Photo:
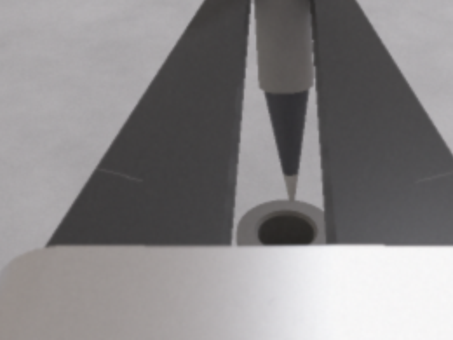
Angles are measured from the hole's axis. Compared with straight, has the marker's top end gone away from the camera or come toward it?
Away
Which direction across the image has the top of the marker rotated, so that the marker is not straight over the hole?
Left
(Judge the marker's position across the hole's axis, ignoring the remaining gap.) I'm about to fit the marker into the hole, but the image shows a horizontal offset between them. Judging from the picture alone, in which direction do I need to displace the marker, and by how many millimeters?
Left, 1 mm.
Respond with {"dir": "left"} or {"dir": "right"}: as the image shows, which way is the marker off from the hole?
{"dir": "right"}
